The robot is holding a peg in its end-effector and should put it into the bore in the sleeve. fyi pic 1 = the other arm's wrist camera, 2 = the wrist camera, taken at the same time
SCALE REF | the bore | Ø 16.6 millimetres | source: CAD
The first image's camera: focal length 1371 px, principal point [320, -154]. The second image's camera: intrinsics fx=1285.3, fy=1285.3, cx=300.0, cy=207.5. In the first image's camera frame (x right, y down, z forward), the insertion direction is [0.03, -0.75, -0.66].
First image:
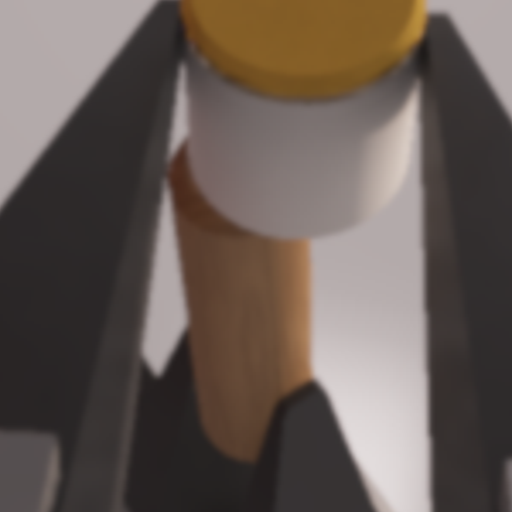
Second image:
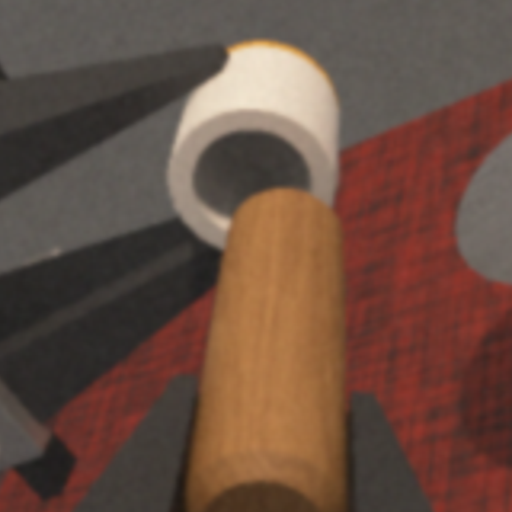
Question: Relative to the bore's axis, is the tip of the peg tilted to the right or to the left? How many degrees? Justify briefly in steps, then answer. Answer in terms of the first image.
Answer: Tip at [237, 162]
50 mm back along its center line: [254, 374]
If it were straight, that would be at [240, 387]
The difference has a component of 13.4 px to the right
At about 7.46 px/mm, that's 13.4 / 7.46 = 1.8 mm
Its rear end leans asin(1.8 / 50) = 2° that way, so its tip points to the left
Answer: Left, 2°

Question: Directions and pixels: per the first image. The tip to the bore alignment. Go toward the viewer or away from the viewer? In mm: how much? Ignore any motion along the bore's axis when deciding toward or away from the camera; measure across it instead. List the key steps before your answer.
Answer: The first image: tip at [237, 162], bore at [298, 145]
The second image: tip at [285, 235], bore at [252, 183]
Let g be the gap along the axis, d the offset away from the first image's camera, and s the offset to the right in the first image
s ≈ -6.5 mm
In the first image it looks 2.1 mm out along the axis: 0.59 g - 0.8 d - 0.03 s = 2.1
In the second image it looks 5.6 mm across the axis (right is positive): 0.79 d - 0.61 s = 5.6
Solving: g = 6.0 mm, d = 2.1 mm
Answer: Toward, 2.1 mm

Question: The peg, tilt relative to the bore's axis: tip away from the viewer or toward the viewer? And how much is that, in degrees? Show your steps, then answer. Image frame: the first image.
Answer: Tip at [237, 162]
50 mm back along its center line: [254, 374]
If it were straight, that would be at [240, 387]
The difference has a component of 12.0 px away from the viewer
At about 7.1 px/mm, that's 12.0 / 7.1 = 1.7 mm
Its rear end leans asin(1.7 / 50) = 2° that way, so its tip points toward the viewer
Answer: Toward, 2°
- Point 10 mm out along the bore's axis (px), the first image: [296, 200]
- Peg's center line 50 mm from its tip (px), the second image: [268, 460]
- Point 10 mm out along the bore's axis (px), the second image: [246, 218]
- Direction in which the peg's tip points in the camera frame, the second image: [0.03, -0.43, 0.90]
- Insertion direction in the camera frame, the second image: [0.04, -0.47, 0.88]
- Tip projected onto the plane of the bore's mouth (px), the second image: [287, 214]
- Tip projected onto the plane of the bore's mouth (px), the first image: [237, 129]

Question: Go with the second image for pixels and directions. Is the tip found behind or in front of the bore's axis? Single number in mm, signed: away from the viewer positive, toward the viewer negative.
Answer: 4.1

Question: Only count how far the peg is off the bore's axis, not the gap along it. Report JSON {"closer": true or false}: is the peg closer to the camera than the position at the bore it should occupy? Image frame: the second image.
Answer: {"closer": false}
